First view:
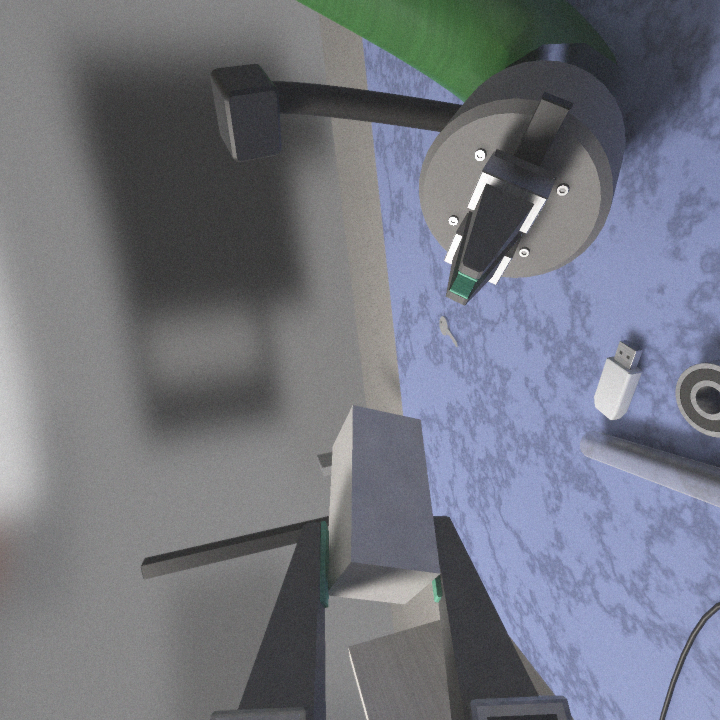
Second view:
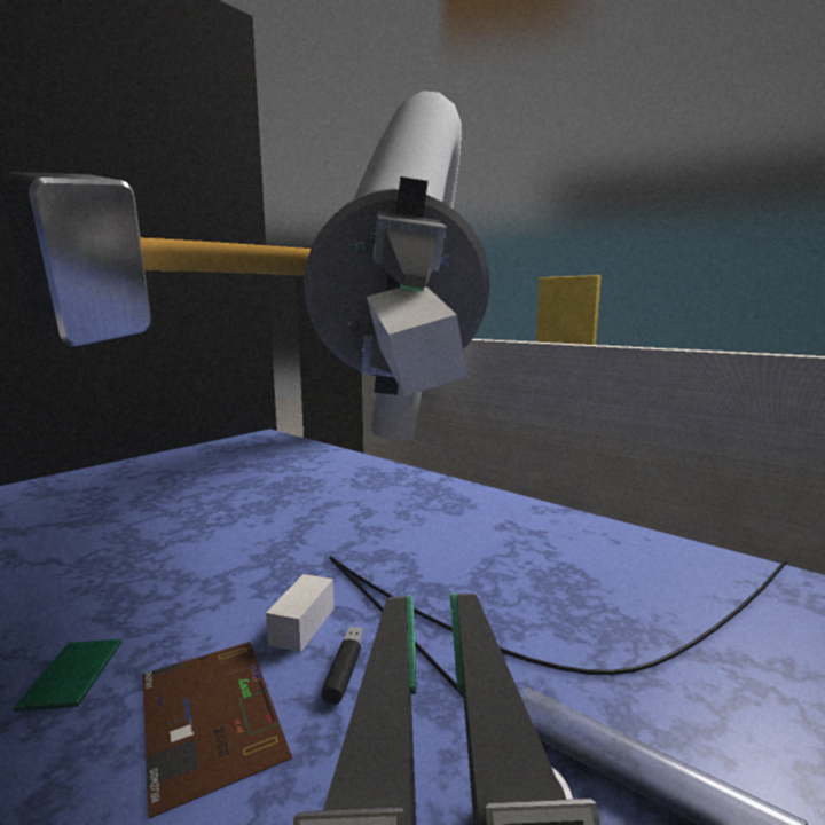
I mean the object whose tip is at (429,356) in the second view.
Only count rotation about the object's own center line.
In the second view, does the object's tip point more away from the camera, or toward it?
toward
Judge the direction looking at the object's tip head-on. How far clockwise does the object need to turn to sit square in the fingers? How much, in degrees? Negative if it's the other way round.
21
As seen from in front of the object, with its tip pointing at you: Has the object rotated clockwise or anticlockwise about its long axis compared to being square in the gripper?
anticlockwise
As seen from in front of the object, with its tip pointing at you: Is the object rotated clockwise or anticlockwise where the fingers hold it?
anticlockwise
